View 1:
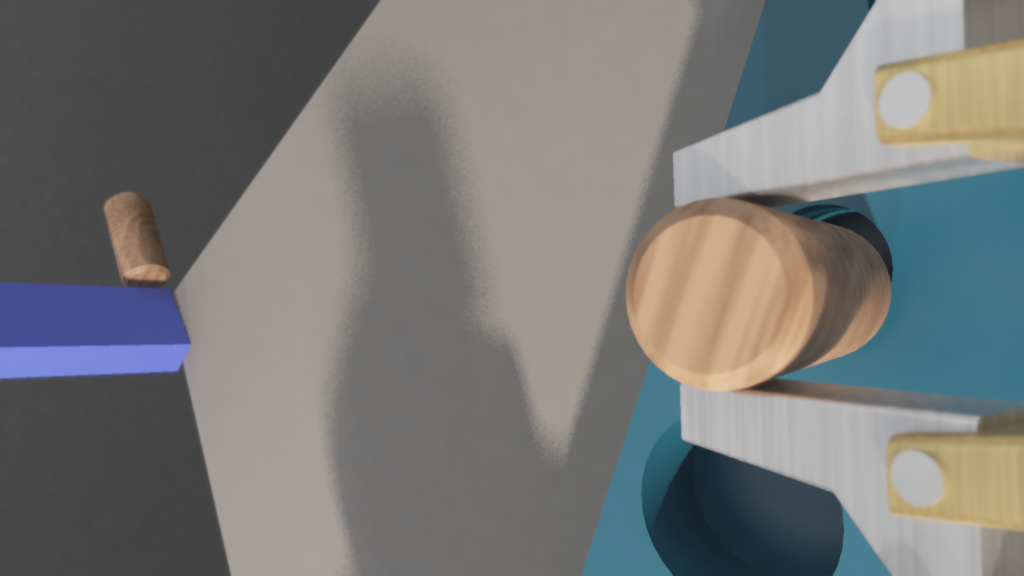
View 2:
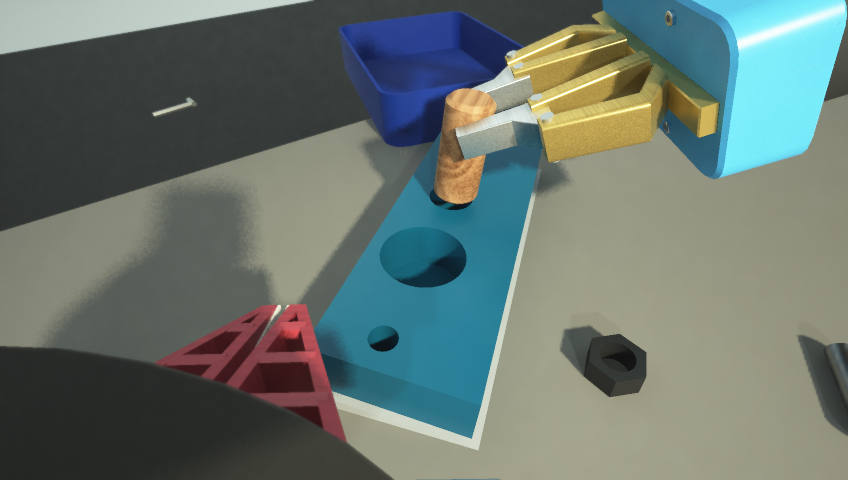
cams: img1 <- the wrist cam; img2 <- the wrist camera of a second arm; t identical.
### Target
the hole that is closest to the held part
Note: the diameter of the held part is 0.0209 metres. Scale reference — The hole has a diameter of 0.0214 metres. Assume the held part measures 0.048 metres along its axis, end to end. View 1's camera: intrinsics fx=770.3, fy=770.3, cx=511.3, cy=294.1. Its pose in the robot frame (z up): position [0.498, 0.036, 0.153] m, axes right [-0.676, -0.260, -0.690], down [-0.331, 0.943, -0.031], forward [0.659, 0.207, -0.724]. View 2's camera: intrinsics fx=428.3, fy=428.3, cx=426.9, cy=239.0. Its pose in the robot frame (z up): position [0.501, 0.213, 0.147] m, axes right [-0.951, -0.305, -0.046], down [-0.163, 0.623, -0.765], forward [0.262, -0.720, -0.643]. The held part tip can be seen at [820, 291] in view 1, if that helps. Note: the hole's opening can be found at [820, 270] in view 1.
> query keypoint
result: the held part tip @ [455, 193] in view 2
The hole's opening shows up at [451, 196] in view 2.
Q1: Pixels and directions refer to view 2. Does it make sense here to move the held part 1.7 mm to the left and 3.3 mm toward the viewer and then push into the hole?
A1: No. That move goes the wrong way. Swing the held part's rear end 3° to the left, pivoting on its tip. Shift the held part 1.7 mm to the left and 3.3 mm away from the viewer. Then push it straight in.
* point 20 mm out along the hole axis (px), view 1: [778, 267]
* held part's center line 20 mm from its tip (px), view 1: [782, 292]
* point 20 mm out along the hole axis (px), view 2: [455, 161]
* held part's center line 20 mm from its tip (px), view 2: [461, 157]
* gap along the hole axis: 4.5 mm
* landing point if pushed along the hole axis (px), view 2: [454, 201]
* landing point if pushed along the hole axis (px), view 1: [828, 291]
